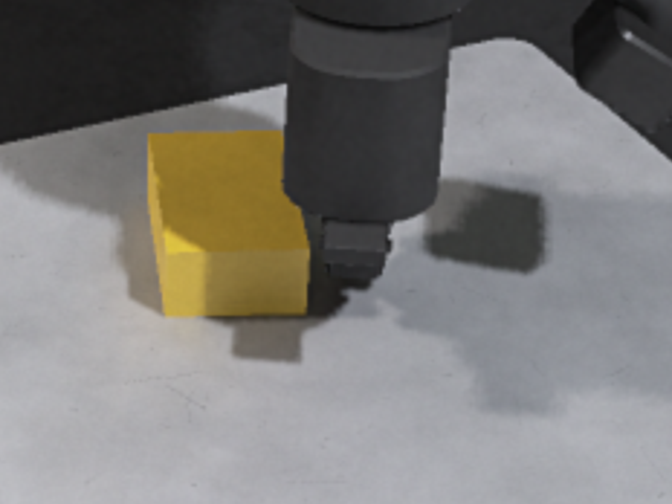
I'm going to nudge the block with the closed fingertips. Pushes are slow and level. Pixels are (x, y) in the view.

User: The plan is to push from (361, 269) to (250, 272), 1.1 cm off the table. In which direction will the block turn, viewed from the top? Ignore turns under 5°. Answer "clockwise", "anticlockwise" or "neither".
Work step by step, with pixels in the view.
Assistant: In the view, it goes mostly left.
The center of mass is at (225, 220).
The push's line passes below the center of mass.
Pushing left, below the center of mass, turns it clockwise.
Answer: clockwise
